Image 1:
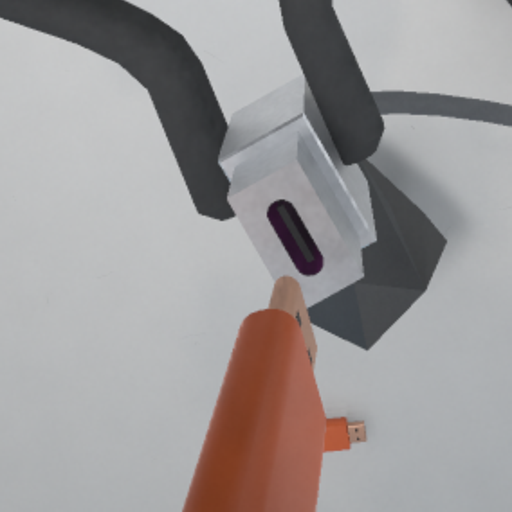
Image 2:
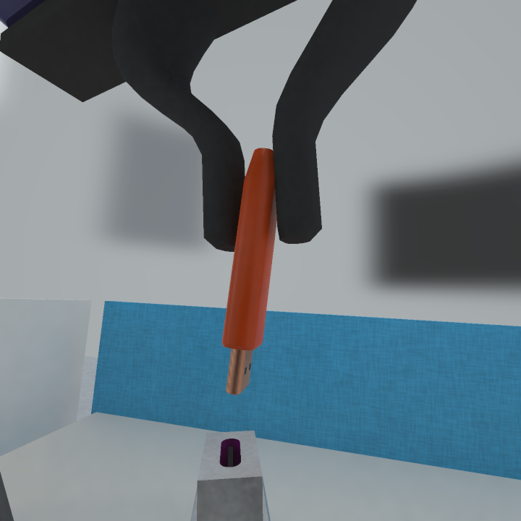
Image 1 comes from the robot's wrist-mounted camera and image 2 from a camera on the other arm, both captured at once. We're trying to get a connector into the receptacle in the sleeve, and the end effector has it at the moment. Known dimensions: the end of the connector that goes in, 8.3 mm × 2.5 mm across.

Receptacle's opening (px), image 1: [295, 237]
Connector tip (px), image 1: [295, 316]
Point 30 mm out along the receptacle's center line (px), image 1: [283, 482]
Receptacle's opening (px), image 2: [230, 451]
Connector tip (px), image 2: [237, 388]
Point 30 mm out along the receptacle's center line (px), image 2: [230, 257]
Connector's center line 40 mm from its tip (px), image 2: [266, 162]
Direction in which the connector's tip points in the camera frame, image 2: [-0.12, 0.98, -0.14]
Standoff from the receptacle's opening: 8 mm
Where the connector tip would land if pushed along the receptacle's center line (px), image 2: [238, 443]
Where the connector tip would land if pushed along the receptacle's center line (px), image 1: [298, 265]
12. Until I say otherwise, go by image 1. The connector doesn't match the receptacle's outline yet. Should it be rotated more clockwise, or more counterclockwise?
It should be rotated more counterclockwise.
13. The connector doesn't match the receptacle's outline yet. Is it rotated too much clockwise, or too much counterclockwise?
It's rotated too much clockwise.
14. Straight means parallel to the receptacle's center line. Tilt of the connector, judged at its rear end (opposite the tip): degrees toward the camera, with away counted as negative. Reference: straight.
-4°
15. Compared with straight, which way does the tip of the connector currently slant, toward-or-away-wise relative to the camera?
Toward the camera
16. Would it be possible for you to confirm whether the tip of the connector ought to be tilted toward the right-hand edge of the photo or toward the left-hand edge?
It ought to be tilted toward the left-hand edge.
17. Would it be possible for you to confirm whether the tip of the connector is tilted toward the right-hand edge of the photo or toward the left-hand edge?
It is tilted toward the right-hand edge.
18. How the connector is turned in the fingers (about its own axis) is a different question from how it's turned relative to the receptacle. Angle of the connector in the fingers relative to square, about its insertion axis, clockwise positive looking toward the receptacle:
-16°
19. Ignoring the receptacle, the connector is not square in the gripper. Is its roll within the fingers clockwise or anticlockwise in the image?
Anticlockwise
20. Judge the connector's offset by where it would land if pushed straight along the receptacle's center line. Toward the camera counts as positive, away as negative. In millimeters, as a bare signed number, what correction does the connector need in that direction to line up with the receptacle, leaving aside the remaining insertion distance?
3
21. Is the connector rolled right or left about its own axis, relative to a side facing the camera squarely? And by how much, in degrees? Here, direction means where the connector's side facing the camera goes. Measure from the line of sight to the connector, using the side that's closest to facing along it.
Left, 27°
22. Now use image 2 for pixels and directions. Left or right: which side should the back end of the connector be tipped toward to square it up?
Left
